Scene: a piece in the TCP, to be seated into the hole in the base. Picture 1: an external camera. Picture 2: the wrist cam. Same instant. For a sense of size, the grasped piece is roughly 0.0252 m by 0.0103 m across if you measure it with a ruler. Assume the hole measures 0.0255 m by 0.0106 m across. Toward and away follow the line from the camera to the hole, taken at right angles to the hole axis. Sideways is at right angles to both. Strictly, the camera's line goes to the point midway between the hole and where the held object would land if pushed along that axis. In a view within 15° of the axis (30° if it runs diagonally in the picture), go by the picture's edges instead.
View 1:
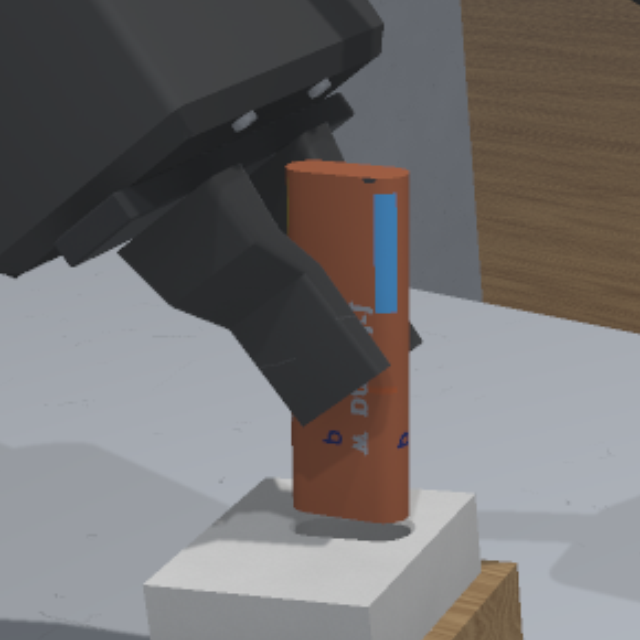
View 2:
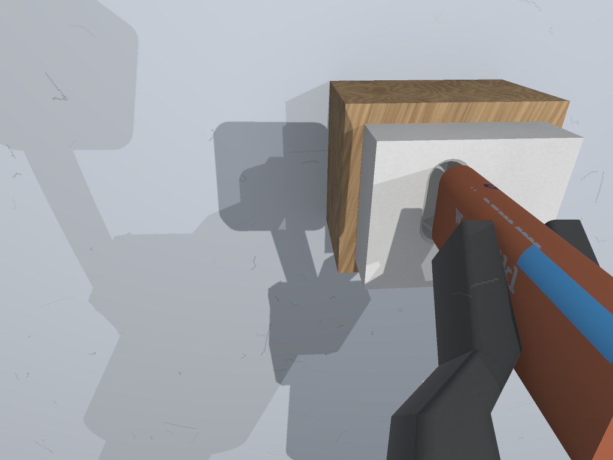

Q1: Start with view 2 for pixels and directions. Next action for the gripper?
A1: Swing the piece's rear end 5.0° away from the camera, pivoting on its tip. Shift the piece 1 mm left. Then guide it straight in.

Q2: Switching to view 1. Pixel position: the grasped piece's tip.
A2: (351, 509)

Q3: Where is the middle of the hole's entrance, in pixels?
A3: (351, 526)

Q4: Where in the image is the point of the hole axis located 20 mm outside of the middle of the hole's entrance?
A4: (342, 435)

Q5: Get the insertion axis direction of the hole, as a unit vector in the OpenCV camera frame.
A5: [0.09, 0.90, 0.42]

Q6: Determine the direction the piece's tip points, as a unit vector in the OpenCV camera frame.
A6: [0.01, 0.92, 0.39]

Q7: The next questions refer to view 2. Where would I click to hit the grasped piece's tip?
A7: (453, 208)

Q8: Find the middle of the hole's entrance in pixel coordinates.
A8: (444, 204)

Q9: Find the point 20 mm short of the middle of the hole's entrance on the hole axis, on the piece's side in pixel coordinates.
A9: (473, 239)

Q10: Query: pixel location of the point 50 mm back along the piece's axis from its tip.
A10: (553, 322)

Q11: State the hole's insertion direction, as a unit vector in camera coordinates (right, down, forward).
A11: [-0.06, -0.49, 0.87]

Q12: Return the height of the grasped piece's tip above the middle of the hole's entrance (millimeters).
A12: 4 mm

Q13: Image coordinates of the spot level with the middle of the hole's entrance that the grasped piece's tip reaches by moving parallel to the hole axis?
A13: (448, 202)

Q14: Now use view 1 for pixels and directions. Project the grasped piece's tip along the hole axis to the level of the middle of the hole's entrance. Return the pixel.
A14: (353, 528)
